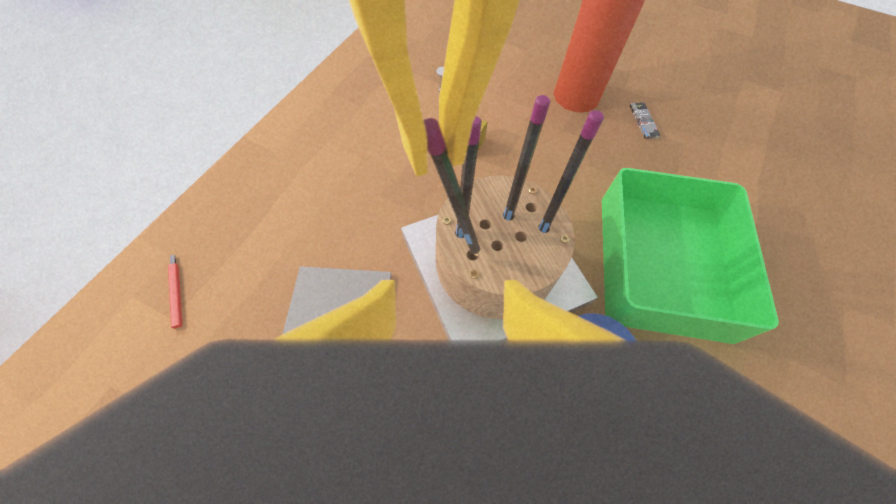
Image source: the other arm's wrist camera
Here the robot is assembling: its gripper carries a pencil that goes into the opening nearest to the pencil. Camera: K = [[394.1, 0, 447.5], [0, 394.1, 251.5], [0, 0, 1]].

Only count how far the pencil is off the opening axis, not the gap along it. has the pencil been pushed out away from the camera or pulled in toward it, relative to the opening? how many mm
pulled in toward the camera, 2 mm

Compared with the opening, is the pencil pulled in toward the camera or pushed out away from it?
Pulled in

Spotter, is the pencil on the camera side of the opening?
Yes

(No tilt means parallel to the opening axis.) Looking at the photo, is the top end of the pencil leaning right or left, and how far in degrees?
Left, 11°

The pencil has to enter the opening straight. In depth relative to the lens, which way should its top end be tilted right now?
Away from the lens

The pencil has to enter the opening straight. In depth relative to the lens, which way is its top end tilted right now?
Toward the lens

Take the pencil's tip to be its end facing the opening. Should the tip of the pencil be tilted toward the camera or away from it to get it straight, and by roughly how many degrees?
Toward the camera, 11°

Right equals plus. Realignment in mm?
-3 mm

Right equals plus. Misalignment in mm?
3 mm

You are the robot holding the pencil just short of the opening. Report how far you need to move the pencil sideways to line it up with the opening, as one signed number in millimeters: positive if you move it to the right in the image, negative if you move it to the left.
-3 mm
